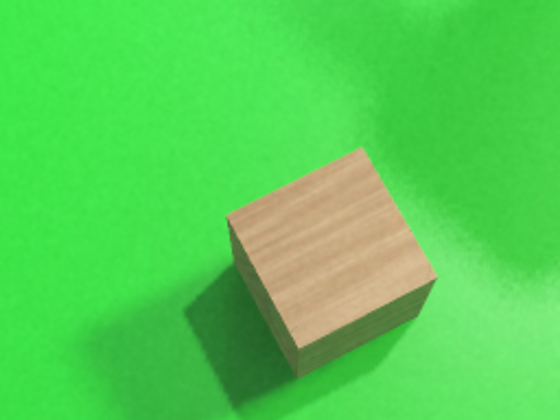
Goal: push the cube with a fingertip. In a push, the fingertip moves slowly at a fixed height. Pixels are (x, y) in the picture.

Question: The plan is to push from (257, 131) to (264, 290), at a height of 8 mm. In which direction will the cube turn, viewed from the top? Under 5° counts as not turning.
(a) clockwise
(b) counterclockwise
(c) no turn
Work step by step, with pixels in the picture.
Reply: In the picture, it goes mostly down.
The center of mass is at (328, 268). Projected to the push's height, it's at (327, 276).
The push's line passes left of the center of mass.
Pushing down, left of the center of mass, turns it counterclockwise.
Answer: b
